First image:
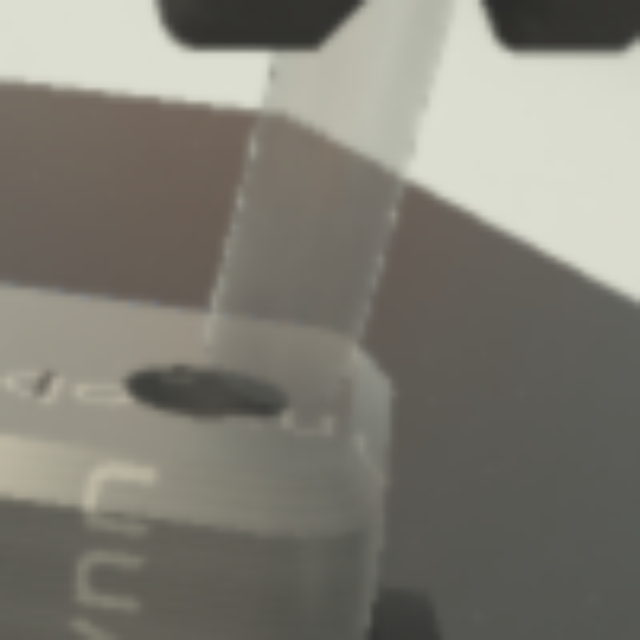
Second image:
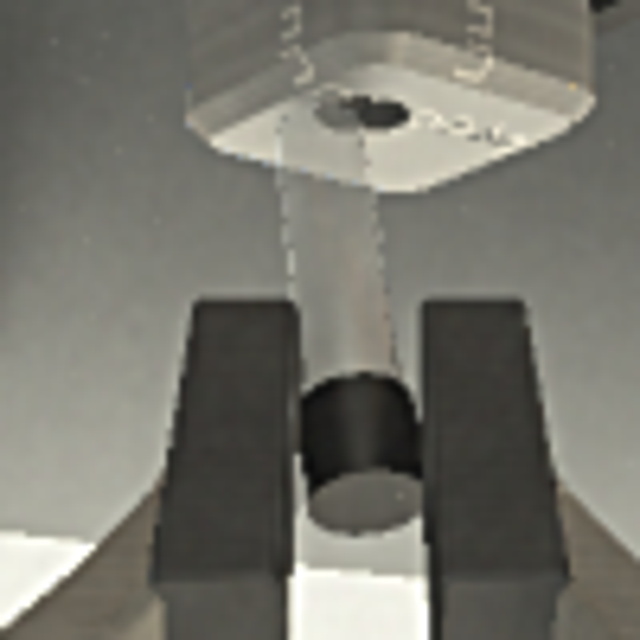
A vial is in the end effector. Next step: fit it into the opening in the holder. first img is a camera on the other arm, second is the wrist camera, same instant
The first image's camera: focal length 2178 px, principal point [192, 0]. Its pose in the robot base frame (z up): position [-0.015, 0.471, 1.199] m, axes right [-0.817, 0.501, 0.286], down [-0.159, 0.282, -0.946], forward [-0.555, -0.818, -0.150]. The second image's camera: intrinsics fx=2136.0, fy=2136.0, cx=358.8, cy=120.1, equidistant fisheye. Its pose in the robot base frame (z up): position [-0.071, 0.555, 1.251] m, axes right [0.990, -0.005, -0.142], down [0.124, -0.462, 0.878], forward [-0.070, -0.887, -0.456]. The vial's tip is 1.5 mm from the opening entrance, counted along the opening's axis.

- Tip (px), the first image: [275, 362]
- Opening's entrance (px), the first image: [206, 392]
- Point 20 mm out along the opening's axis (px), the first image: [246, 32]
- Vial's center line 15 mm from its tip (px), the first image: [334, 138]
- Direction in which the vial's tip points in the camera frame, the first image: [-0.19, 0.86, 0.48]
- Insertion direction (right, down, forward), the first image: [-0.11, 0.99, 0.13]
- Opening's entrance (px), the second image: [362, 115]
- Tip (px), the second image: [318, 129]
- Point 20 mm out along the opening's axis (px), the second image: [363, 323]
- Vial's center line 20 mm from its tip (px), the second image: [341, 302]
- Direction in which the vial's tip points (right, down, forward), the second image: [-0.11, -0.74, 0.66]
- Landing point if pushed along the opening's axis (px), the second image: [318, 113]
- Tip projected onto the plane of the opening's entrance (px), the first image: [272, 389]
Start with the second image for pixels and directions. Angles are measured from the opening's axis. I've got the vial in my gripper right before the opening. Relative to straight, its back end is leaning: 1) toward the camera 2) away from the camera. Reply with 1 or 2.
1
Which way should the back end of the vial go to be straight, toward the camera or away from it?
Away from the camera, by 21.0°.
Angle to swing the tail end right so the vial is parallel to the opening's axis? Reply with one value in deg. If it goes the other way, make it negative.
-6.1
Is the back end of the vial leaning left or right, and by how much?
Right, 6.1°
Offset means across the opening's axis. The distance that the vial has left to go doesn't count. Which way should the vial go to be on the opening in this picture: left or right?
right
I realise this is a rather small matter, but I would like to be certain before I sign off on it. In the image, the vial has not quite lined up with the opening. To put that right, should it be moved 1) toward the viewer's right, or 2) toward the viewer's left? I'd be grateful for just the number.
1
